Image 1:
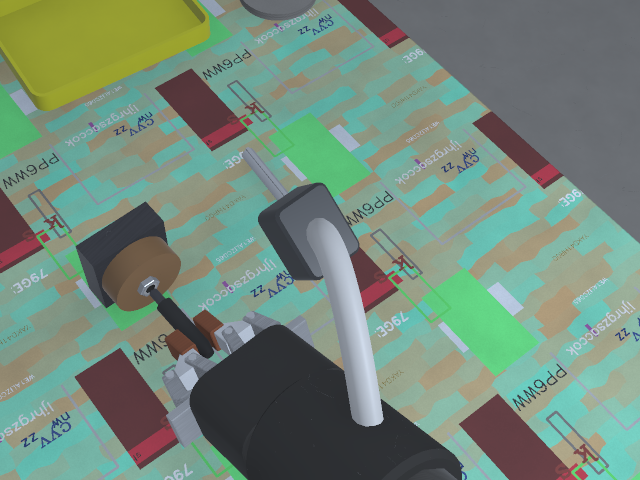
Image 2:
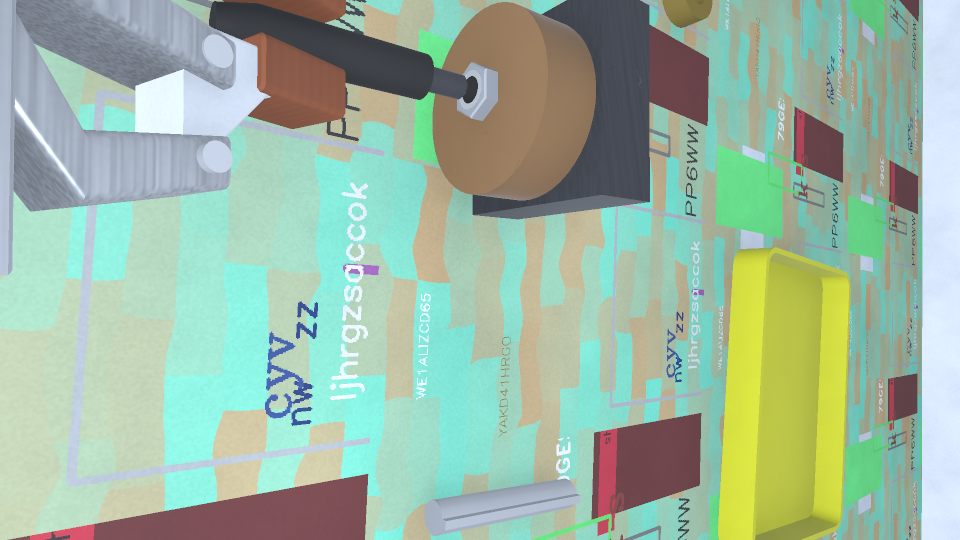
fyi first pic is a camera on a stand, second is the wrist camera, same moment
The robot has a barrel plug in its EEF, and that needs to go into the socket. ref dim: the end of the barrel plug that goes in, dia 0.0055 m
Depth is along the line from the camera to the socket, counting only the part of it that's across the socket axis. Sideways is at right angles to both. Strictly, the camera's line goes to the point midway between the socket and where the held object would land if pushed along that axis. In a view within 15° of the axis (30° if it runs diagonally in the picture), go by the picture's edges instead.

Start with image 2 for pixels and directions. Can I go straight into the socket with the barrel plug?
Yes. It's lined up and straight, so slide it straight in.
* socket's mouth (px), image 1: (150, 288)
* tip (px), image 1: (152, 291)
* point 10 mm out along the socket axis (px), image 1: (160, 300)
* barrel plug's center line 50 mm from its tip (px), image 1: (206, 351)
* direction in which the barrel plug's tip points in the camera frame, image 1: [-0.66, -0.64, 0.39]
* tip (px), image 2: (462, 87)
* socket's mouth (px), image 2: (470, 89)
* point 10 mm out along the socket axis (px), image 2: (433, 79)
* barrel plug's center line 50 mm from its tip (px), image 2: (230, 25)
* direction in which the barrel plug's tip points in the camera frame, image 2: [0.79, 0.01, 0.61]
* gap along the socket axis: 2.0 mm
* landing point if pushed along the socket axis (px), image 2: (469, 89)
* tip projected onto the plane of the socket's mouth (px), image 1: (150, 288)
